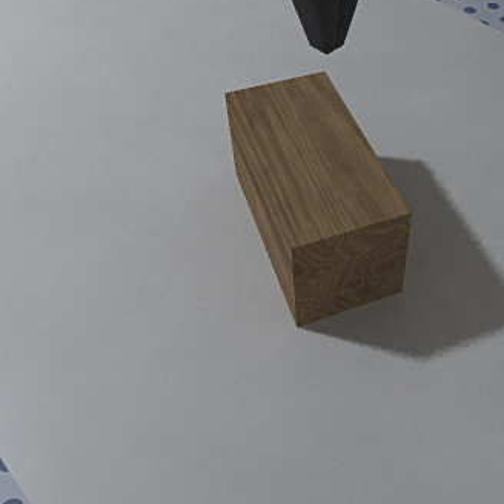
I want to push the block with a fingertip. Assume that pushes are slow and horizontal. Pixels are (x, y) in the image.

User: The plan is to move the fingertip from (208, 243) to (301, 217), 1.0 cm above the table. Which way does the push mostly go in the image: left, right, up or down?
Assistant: right

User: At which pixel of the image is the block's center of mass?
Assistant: (311, 190)

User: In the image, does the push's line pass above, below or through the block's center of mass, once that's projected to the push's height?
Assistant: Through it

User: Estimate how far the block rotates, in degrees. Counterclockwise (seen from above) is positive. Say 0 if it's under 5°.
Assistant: 0
